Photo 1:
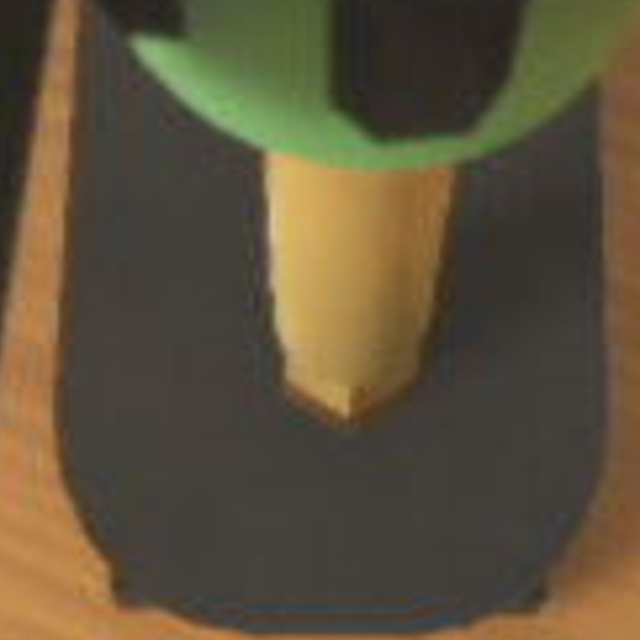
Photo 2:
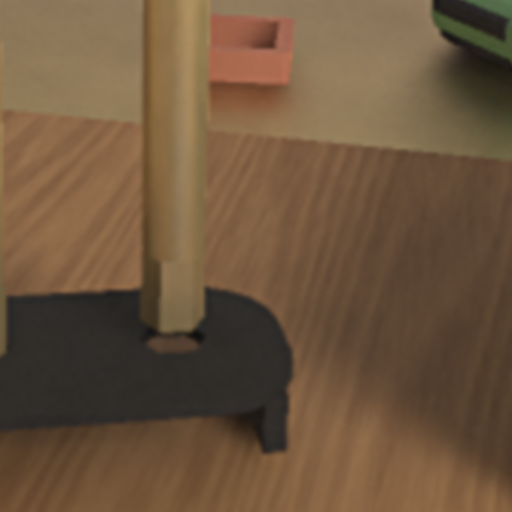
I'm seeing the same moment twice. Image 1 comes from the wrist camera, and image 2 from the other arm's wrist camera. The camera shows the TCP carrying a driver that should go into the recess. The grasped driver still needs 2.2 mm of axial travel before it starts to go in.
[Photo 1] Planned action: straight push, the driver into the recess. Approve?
Yes. It's lined up and straight, so slide it straight in.
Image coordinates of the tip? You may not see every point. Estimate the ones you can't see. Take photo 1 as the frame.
(349,343)
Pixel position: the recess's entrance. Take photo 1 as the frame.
(349,353)
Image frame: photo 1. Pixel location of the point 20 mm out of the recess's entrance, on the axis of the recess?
(353,275)
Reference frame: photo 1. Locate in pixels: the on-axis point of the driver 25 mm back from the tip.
(355,238)
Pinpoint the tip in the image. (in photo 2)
(172,321)
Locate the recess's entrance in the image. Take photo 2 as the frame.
(172,337)
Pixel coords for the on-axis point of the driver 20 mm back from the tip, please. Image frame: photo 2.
(174,174)
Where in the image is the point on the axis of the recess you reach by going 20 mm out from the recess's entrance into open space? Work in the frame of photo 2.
(175,191)
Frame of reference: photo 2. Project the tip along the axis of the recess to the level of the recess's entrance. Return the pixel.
(171,337)
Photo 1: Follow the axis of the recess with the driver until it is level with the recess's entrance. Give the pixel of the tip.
(349,350)
